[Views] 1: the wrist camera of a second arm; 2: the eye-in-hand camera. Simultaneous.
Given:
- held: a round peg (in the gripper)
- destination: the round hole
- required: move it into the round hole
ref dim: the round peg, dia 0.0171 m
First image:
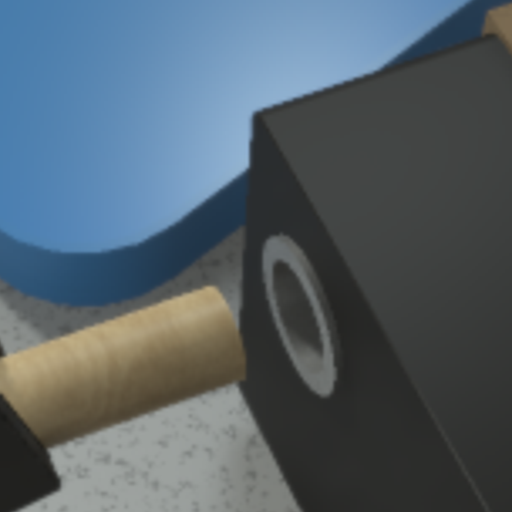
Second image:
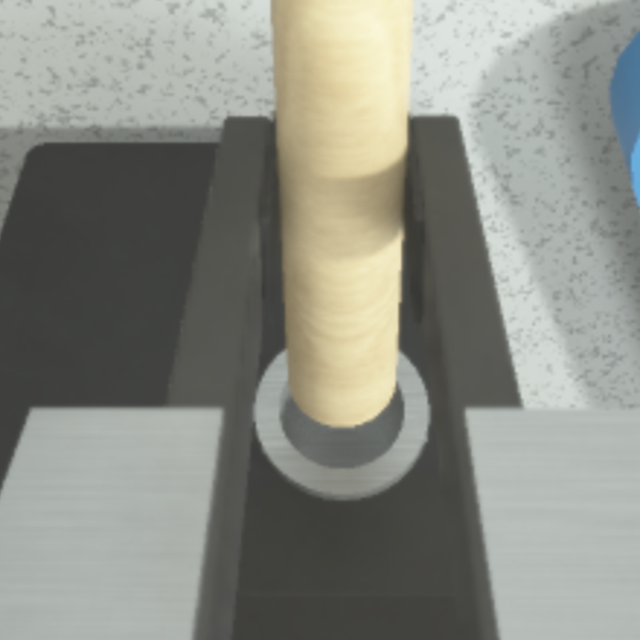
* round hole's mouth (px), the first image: [297, 317]
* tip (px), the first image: [226, 333]
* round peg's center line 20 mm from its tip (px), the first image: [117, 371]
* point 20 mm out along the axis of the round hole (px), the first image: [191, 355]
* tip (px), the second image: [341, 375]
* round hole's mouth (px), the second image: [341, 406]
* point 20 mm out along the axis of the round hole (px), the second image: [341, 333]
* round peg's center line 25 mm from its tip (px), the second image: [341, 272]
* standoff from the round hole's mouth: 13.5 mm
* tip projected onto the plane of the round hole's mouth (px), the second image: [342, 423]
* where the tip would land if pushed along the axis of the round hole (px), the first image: [298, 307]
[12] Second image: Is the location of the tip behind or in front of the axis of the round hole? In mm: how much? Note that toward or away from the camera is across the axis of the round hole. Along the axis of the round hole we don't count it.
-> 3.0 mm in front
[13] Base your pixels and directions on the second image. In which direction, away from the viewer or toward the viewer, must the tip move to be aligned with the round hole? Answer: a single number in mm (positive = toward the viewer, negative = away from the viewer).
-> -3.0
